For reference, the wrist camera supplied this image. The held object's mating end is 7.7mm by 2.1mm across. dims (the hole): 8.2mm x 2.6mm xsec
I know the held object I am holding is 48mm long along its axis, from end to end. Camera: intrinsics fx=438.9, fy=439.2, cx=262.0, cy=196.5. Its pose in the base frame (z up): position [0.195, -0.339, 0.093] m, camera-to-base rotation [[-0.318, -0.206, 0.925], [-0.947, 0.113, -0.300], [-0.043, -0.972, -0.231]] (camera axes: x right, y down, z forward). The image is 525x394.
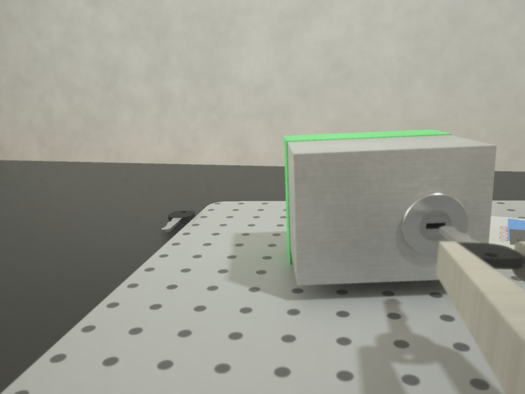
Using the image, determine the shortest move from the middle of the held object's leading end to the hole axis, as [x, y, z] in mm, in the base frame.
[0.0, -0.1, -2.4]

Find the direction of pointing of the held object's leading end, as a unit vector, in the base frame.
[0.90, -0.42, -0.10]

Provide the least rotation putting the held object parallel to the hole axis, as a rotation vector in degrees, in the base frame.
[-2, -5, 7]

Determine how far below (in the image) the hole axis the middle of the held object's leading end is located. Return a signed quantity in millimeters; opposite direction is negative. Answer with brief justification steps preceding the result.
Leading end at (446, 228), hole at (435, 225)
Gap along the axis ≈ 11.6 mm
Pushed straight in, it lands at (435, 220)
Its miss has a component of 5.4 px up in the image
Scale that way ≈ 2.27 px/mm
Offset = 5.4 / 2.27 = 2.4 mm
Answer: -2.4

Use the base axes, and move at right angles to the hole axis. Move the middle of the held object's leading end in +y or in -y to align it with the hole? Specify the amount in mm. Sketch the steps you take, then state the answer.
Move right ≈ 0.2 mm, along [-0.32, -0.95, -0.04]
Move down in the image ≈ 2.4 mm, along [0.01, 0.04, -1.00]
y: 0.2 × -0.95 + 2.4 × 0.04 = -0.1 mm
Answer: -y, 0.1 mm

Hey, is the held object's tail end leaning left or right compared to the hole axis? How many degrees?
Left, 7°

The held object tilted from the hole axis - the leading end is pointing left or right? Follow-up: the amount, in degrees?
Right, 7°

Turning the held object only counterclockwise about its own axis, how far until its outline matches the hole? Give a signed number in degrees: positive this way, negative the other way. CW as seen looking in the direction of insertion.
2
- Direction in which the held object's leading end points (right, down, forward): [0.12, -0.14, 0.98]
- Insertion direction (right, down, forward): [0.00, -0.23, 0.97]
